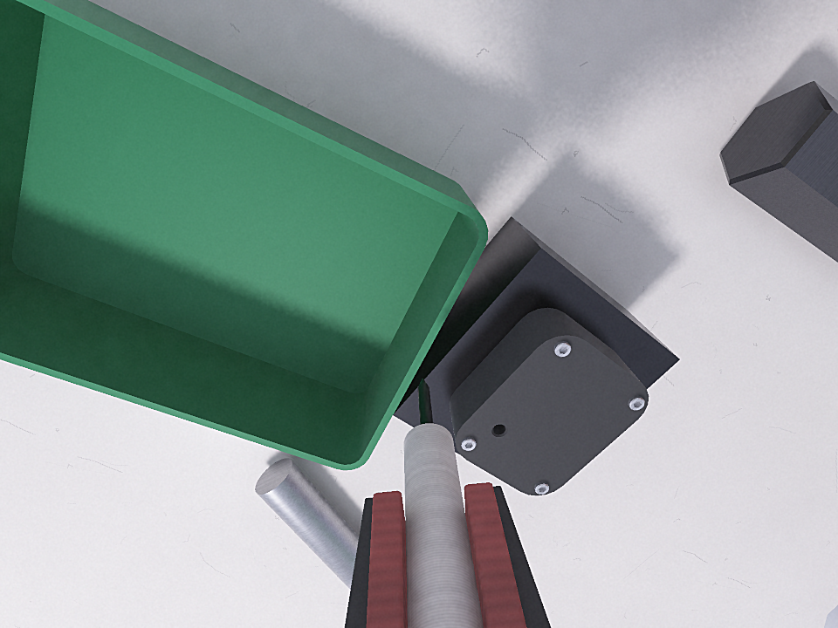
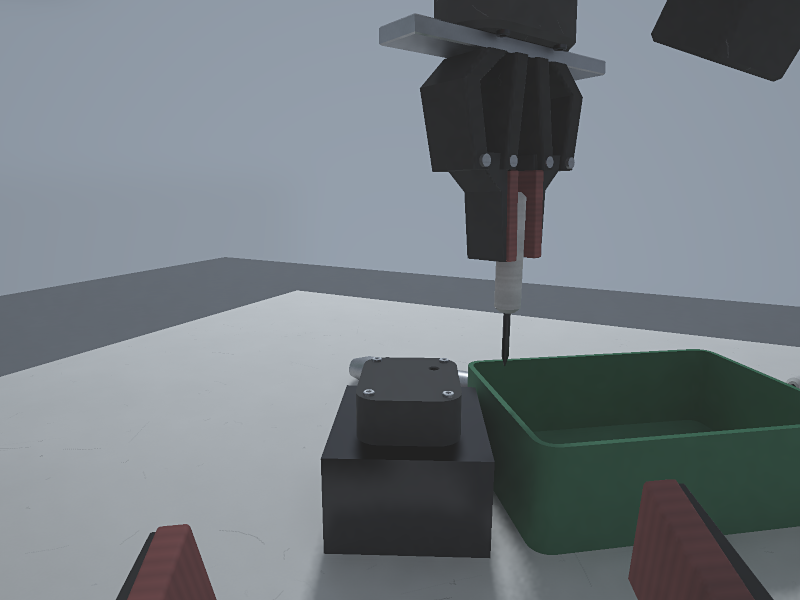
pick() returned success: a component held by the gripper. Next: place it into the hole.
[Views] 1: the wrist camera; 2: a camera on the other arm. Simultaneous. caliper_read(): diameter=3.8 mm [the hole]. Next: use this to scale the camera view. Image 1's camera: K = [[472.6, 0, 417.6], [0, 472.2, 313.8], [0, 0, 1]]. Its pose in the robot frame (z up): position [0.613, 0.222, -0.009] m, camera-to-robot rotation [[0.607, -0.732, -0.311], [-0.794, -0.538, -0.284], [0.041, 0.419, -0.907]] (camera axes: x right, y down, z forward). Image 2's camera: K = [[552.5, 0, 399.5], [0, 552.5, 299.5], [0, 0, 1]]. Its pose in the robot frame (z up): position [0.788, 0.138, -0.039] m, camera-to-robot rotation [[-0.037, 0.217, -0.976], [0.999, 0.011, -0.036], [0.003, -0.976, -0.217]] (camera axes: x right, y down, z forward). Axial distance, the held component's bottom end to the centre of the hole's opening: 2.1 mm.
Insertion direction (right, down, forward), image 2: [0.00, 0.98, 0.22]
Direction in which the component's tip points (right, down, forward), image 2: [0.00, 0.98, 0.22]
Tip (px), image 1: [422, 379]
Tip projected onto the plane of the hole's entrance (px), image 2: [504, 370]
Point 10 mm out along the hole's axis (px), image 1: [506, 453]
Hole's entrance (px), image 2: [433, 368]
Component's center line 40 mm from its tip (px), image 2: [508, 274]
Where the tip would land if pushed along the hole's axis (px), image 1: [422, 375]
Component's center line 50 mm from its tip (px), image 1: [436, 534]
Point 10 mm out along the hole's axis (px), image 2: [434, 346]
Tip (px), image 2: [504, 366]
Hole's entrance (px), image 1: [499, 430]
